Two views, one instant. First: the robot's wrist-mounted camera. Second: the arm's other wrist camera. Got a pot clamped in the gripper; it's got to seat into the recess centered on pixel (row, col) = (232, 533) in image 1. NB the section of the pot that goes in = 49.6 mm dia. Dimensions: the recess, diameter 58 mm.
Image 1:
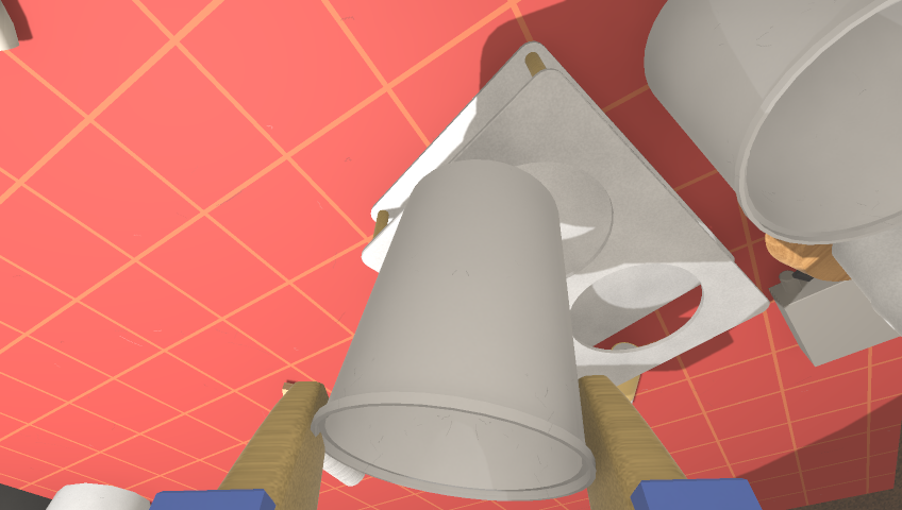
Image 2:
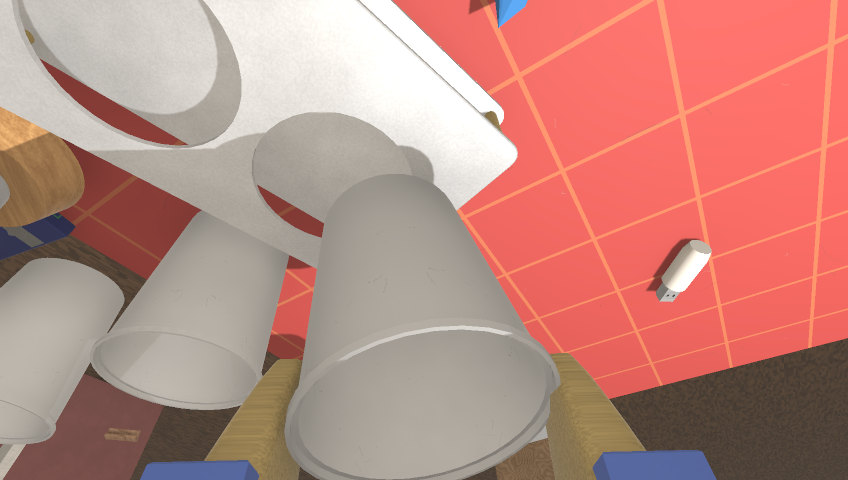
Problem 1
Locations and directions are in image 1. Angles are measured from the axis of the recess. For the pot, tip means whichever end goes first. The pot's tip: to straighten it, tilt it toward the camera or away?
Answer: Away, by 6°.
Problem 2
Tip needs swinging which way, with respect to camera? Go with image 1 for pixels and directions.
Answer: Away from the camera.
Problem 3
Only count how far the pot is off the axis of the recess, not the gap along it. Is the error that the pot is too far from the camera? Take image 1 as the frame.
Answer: No
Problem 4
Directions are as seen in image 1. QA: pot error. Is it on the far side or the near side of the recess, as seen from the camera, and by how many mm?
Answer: Near side, 18.2 mm
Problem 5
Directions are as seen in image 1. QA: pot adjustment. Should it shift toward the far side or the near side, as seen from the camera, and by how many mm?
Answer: Far side, 18.2 mm
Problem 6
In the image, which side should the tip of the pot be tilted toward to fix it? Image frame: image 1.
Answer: Left
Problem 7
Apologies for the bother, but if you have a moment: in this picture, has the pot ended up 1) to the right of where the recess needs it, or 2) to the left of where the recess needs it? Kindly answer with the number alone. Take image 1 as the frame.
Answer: 2
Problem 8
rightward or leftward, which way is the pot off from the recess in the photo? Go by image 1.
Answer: leftward
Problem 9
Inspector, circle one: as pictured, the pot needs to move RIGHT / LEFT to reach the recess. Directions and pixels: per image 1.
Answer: Right
